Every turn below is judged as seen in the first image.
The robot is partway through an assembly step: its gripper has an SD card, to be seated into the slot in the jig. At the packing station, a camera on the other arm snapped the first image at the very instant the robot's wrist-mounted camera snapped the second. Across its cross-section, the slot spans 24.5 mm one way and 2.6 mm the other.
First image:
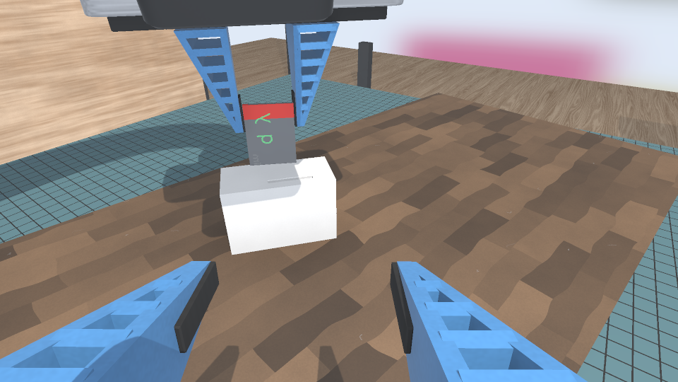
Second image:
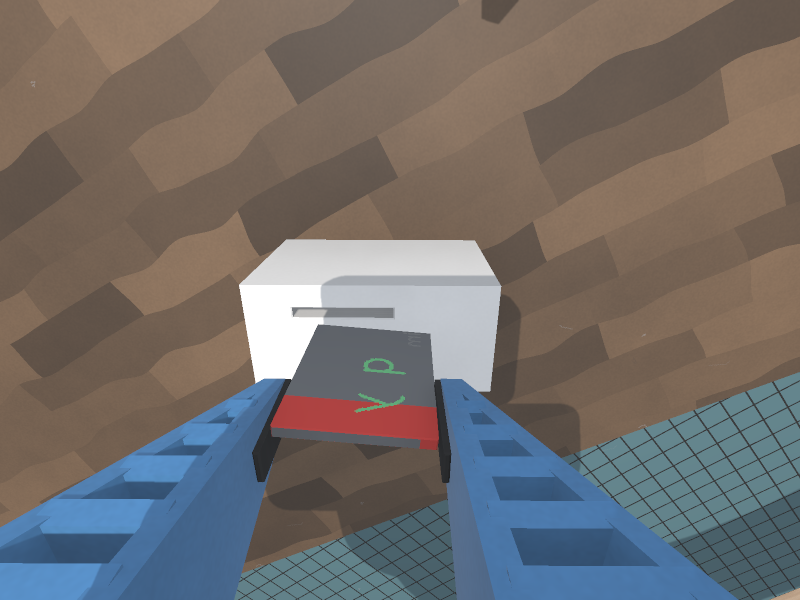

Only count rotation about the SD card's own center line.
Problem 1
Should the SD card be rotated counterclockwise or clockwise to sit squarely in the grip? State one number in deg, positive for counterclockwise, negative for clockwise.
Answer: +4.5
